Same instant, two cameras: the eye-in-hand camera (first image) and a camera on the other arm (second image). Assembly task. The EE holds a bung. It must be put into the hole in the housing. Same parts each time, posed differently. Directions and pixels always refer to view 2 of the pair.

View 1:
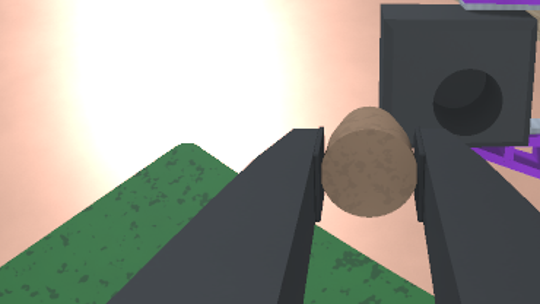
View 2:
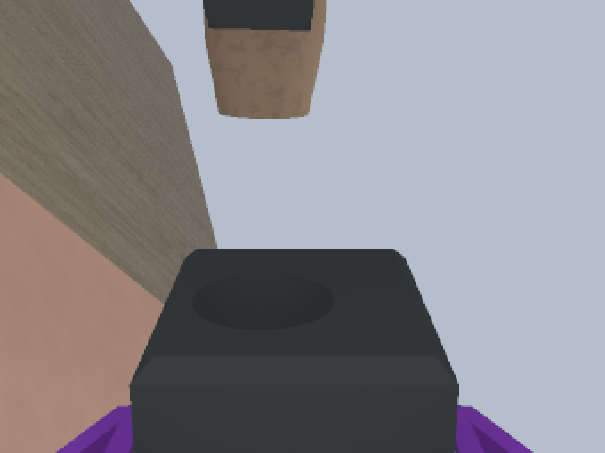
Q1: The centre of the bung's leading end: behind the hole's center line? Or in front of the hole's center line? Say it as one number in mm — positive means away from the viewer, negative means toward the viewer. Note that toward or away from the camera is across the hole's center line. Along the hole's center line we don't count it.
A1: 27.2
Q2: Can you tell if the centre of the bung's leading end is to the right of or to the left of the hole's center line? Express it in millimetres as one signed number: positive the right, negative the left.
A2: 0.4
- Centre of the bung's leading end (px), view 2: (263, 113)
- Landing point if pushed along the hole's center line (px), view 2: (265, 236)

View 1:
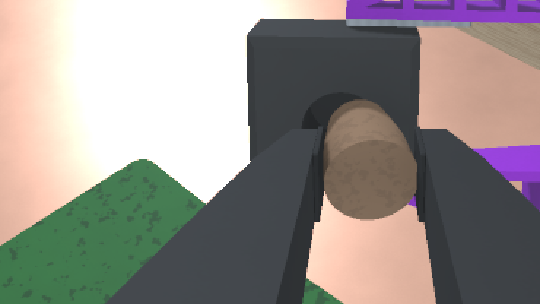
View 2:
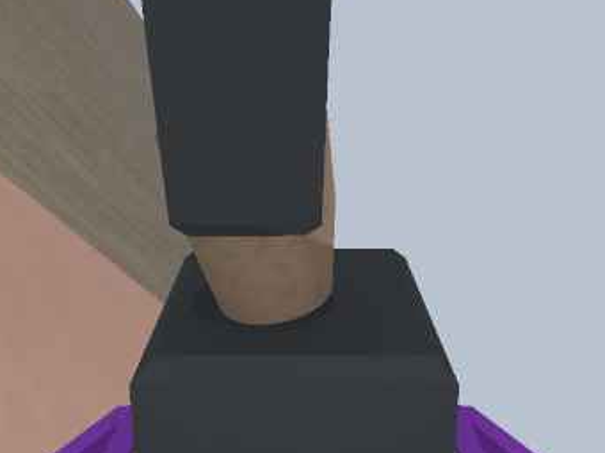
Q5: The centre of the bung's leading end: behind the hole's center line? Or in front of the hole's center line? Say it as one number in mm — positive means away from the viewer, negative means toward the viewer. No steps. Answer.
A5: -4.3
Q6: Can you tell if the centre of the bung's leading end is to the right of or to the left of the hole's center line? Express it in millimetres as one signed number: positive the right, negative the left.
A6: 1.6
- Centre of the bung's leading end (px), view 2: (275, 292)
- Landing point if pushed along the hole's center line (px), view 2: (275, 312)

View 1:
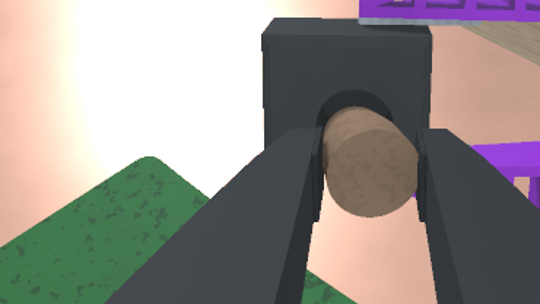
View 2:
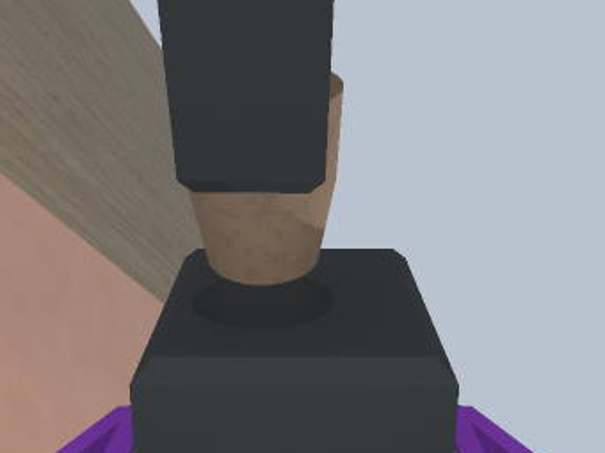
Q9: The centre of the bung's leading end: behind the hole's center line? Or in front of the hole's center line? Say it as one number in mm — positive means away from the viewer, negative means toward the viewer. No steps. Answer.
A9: 0.1
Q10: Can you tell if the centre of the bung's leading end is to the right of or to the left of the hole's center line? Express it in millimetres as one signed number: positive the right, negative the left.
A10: 0.1
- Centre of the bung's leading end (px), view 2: (263, 254)
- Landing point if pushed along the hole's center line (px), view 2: (264, 298)
